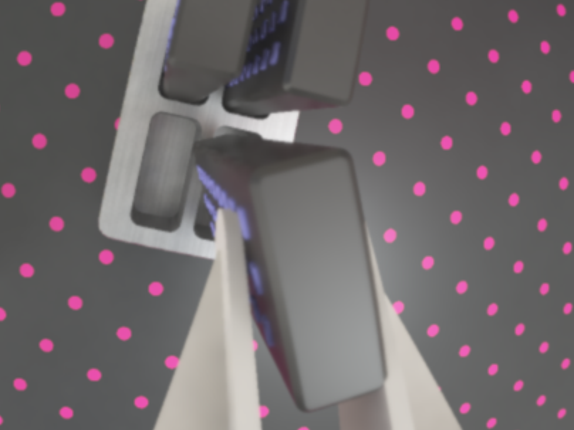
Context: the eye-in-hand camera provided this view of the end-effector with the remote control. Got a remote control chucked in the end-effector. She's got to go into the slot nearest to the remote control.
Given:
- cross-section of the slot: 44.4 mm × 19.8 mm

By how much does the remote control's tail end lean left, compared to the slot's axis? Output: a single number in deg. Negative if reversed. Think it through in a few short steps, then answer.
Tip at x=223, y=189
50 mm back along its center line: x=244, y=210
If it were straight, that would be at x=244, y=210
The difference has a component of 0.0 px left
At about 3.46 px/mm, that's 0.0 / 3.46 = 0.0 mm
Its tail end leans asin(0.0 / 50) = 0° that way
So: 0

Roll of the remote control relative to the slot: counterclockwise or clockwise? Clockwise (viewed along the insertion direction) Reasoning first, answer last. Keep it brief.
Across its tip, its midline runs from x=207, y=193 to x=240, y=185
Matched to the slot, that would run from x=207, y=186 to x=240, y=193
So it's rolled about 26° counterclockwise
So: Counterclockwise

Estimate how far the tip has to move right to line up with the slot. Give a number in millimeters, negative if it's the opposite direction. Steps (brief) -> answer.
Tip at x=223, y=189, slot at x=228, y=186
Gap along the axis ≈ 1.8 mm
Pushed straight in, it lands at x=223, y=189
Its miss has a component of 5.7 px left
Scale that way ≈ 2.62 px/mm
Offset = 5.7 / 2.62 = 2.2 mm
So: 2.2

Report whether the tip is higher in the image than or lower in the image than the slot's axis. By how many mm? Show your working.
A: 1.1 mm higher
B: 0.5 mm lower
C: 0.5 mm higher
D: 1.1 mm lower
Tip at x=223, y=189, slot at x=228, y=186
Gap along the axis ≈ 1.8 mm
Pushed straight in, it lands at x=223, y=189
Its miss has a component of 2.9 px toward the bottom of the picture
Scale that way ≈ 2.62 px/mm
Offset = 2.9 / 2.62 = 1.1 mm
So: D

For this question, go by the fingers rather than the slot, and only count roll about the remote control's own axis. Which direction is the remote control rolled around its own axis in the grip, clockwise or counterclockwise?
Counterclockwise

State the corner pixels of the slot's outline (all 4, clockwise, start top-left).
x=216, y=123, x=266, y=134, x=240, y=247, x=190, y=237

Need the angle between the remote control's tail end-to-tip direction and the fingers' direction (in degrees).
54

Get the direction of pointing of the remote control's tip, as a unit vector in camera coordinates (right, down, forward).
[-0.04, -0.03, 1.00]

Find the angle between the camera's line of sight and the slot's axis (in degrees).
10

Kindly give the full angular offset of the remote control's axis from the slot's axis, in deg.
0
